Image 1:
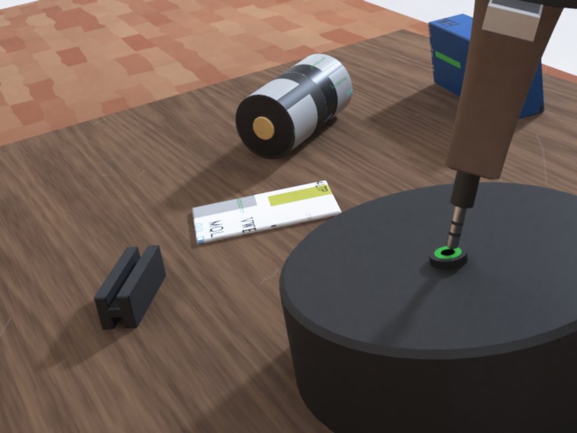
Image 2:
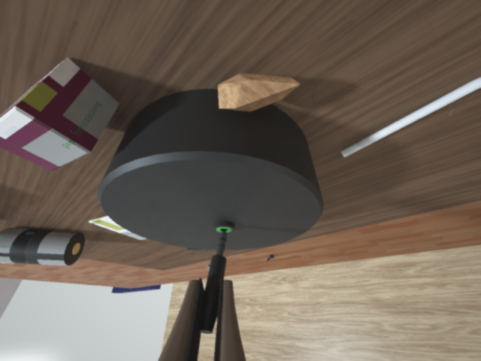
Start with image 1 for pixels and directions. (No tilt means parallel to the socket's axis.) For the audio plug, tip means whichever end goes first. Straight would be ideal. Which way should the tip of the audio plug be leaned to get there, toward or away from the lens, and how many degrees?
Away from the lens, 2.1°

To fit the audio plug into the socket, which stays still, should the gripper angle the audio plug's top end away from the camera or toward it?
Angle the top end 2.1 degrees toward the camera.

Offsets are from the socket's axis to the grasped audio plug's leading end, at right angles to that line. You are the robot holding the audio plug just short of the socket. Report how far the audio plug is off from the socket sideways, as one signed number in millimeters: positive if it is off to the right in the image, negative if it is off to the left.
+1.2 mm

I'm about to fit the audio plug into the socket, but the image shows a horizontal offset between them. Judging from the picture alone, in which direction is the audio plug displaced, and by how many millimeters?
Right, 1.2 mm.

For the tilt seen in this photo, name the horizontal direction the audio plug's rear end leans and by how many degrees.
Right, 17.0°

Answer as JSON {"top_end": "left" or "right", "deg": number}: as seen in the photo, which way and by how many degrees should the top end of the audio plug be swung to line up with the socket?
{"top_end": "left", "deg": 17.0}
